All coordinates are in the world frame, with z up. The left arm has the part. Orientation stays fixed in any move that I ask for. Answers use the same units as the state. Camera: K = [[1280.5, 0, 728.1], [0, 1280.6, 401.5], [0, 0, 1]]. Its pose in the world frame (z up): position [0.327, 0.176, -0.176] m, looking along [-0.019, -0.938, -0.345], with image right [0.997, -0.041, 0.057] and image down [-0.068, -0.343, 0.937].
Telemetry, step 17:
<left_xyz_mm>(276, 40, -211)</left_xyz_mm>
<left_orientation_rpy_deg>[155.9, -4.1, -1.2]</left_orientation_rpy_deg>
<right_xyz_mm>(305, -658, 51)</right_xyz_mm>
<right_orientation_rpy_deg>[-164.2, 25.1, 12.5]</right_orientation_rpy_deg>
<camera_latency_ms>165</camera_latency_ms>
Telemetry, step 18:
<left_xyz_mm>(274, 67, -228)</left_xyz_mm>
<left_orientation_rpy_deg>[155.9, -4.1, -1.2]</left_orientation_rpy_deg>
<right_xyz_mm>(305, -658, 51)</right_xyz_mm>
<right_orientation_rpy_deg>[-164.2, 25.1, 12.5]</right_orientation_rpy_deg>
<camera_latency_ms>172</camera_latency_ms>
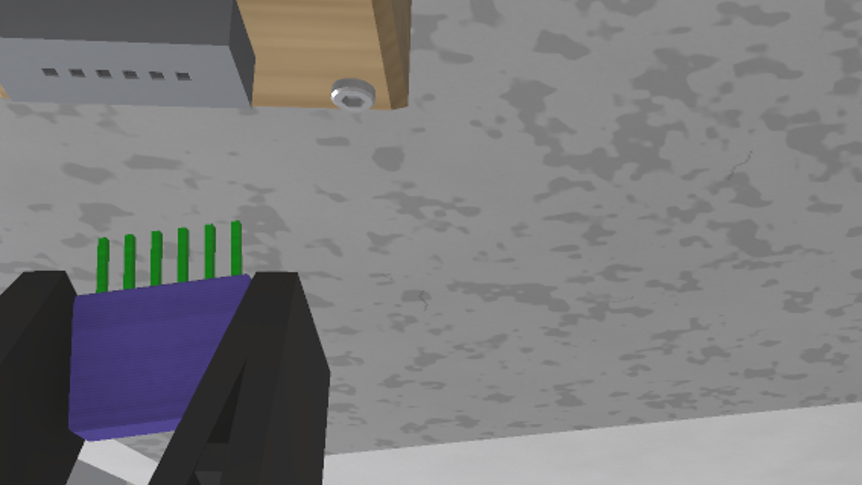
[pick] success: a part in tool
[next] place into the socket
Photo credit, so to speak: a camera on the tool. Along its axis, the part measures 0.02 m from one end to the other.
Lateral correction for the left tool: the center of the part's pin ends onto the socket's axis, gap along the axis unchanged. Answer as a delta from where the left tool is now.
(-7, 0, 0)
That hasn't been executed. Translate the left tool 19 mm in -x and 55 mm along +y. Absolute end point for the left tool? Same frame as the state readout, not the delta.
(255, 122, -228)
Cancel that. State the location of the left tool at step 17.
(276, 40, -211)
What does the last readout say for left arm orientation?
[155.9, -4.1, -1.2]
